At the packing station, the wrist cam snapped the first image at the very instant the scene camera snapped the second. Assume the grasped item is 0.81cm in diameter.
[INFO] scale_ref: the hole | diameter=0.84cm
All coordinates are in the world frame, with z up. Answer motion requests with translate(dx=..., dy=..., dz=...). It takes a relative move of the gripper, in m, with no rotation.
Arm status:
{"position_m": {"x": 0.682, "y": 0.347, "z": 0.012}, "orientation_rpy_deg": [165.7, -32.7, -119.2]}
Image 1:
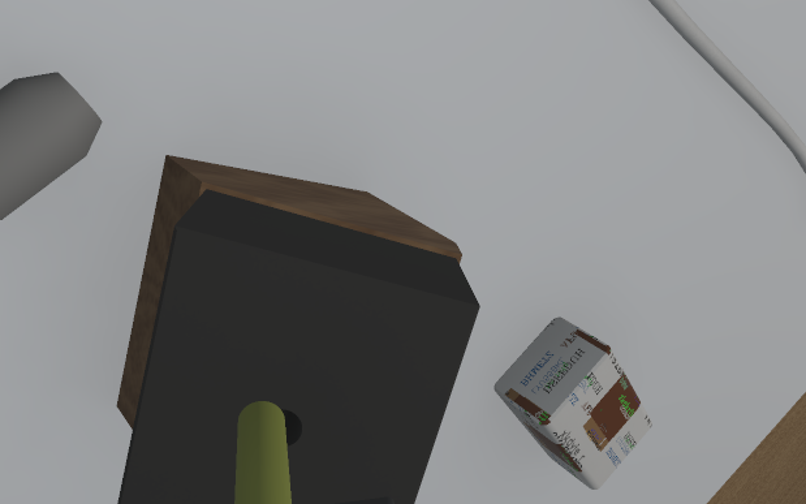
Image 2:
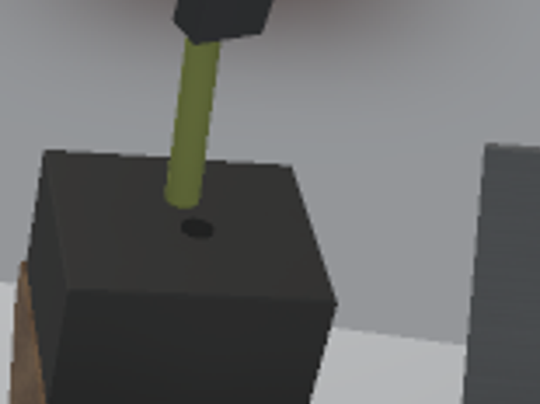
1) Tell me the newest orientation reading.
[165.7, -32.7, -119.2]
